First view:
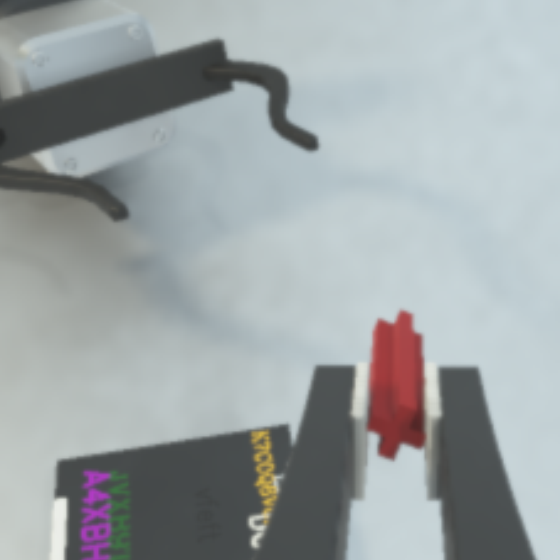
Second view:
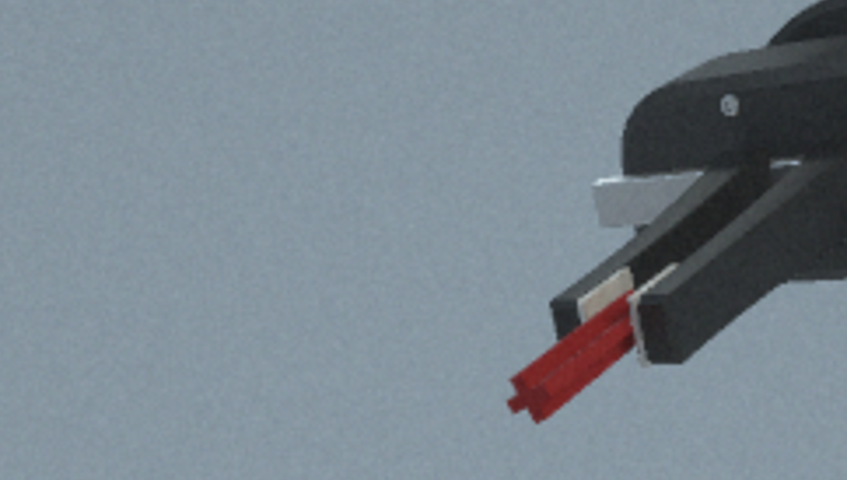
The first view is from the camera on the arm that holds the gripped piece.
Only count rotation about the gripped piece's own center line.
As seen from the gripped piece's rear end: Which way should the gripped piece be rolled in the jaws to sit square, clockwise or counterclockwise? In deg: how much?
counterclockwise, 21°
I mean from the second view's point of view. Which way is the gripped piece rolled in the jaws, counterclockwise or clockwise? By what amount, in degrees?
counterclockwise, 21°
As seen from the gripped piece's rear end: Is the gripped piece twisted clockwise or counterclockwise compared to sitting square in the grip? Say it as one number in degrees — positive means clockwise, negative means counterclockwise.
21
